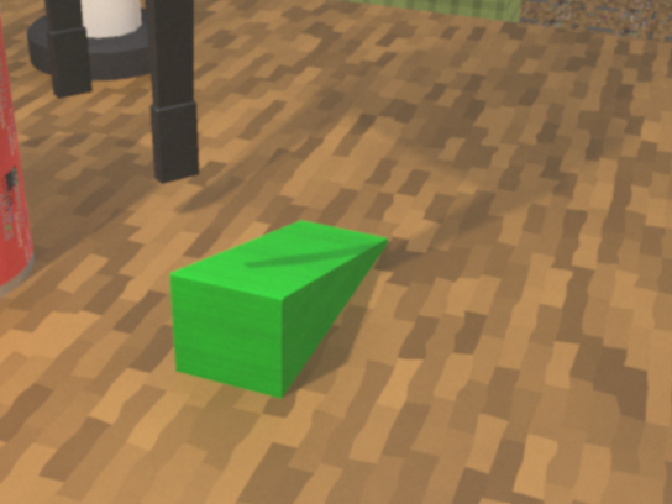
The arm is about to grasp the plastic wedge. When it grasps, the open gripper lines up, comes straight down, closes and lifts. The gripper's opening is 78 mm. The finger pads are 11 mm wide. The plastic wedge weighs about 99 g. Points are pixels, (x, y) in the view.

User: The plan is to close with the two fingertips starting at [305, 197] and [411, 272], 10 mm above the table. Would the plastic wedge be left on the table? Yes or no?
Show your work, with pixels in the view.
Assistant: Way in: clear.
The fingers overlap it by 2 mm from their tips.
They meet a corner or a slope.
That's too steep for friction to hold.
Answer: Yes
